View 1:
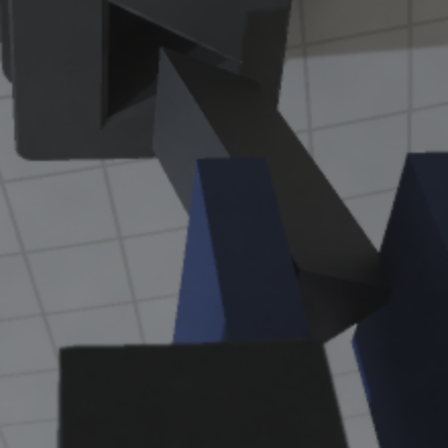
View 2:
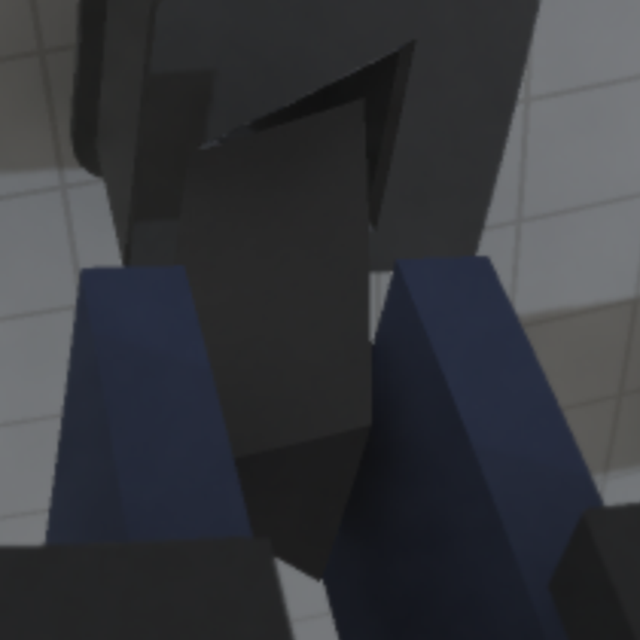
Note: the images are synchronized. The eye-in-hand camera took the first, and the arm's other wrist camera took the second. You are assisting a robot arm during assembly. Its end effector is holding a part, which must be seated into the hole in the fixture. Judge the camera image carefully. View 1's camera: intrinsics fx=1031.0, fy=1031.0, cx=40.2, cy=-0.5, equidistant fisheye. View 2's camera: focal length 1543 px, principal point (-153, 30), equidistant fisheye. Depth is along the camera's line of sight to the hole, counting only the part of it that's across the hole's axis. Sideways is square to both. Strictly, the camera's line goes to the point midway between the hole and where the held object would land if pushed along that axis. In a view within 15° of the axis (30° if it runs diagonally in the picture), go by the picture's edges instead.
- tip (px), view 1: (190, 93)
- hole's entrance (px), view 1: (149, 65)
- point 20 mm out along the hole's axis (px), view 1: (168, 192)
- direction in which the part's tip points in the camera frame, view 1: [-0.25, -0.51, 0.82]
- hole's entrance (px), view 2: (331, 142)
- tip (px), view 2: (294, 168)
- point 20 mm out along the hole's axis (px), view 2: (407, 325)
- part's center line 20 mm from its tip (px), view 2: (286, 359)
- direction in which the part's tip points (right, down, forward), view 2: [0.25, -0.50, 0.83]
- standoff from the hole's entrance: 4 mm
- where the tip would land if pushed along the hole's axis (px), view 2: (281, 135)
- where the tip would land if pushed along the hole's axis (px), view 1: (186, 70)

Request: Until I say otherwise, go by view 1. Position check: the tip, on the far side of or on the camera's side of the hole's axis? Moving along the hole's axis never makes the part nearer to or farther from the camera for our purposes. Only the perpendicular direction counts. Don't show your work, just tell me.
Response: far side

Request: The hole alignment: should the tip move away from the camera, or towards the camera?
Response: towards

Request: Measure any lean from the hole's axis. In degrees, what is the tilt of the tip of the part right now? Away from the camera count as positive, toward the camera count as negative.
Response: -3°

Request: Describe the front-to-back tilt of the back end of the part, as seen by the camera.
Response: Leaning away from the camera
